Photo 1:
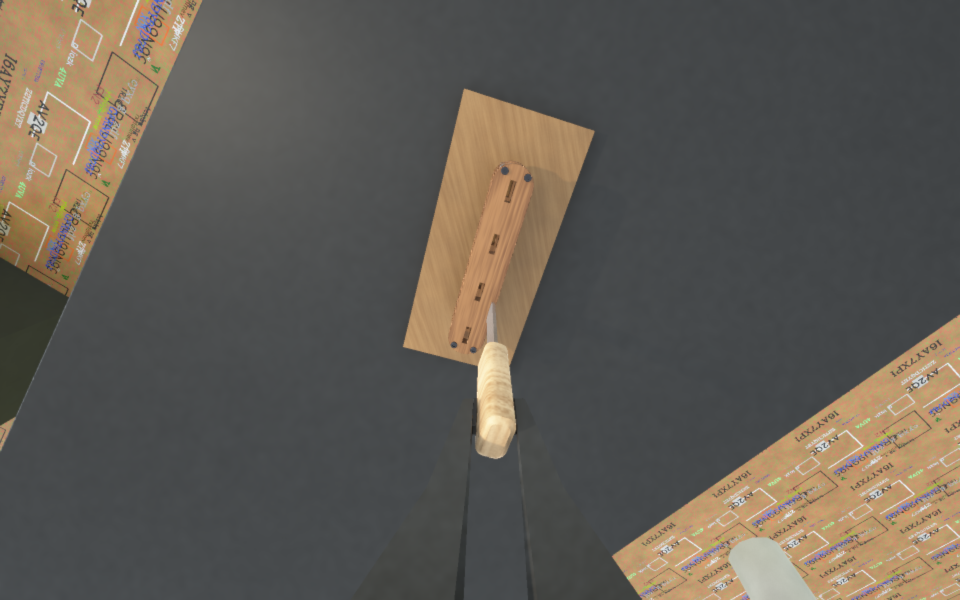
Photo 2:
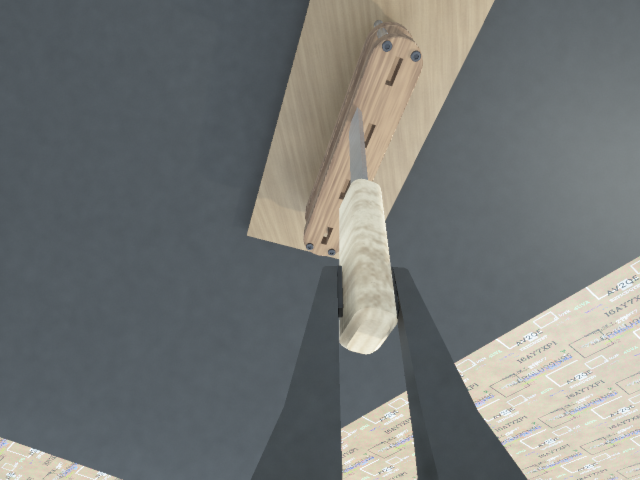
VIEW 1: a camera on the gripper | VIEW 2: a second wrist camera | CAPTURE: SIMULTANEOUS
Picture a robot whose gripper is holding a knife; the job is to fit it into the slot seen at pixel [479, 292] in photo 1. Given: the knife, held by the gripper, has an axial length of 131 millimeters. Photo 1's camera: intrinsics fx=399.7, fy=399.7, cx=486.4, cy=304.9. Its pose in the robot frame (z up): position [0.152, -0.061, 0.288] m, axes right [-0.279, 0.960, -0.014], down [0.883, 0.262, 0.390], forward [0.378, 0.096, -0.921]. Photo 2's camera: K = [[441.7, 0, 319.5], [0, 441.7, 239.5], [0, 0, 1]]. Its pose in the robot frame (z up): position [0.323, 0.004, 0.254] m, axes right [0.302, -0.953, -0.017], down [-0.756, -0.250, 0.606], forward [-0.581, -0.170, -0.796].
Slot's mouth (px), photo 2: (367, 135)
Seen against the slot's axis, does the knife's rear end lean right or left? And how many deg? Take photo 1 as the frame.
Right, 1 deg
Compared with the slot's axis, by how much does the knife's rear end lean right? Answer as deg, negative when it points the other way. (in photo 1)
1
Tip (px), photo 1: (490, 307)
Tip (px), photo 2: (354, 115)
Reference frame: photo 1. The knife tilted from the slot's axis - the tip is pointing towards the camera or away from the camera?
Away
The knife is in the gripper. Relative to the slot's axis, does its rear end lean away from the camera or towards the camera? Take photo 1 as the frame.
Towards
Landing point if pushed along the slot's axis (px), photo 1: (490, 307)
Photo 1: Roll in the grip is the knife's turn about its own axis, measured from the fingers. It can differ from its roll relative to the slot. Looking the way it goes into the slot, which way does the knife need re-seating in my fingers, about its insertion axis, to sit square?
Counterclockwise
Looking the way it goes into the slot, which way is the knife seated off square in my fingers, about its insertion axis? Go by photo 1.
Clockwise
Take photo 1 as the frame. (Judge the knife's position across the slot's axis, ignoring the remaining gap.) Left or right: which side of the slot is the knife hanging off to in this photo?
right
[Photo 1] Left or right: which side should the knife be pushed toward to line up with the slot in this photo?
left
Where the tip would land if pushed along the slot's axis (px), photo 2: (354, 114)
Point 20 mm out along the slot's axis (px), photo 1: (478, 304)
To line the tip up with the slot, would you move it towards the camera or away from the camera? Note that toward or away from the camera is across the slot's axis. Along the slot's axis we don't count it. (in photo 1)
Towards
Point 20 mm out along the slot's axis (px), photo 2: (370, 154)
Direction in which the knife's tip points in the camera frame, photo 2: [0.04, -0.64, 0.77]
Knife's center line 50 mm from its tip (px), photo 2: (358, 169)
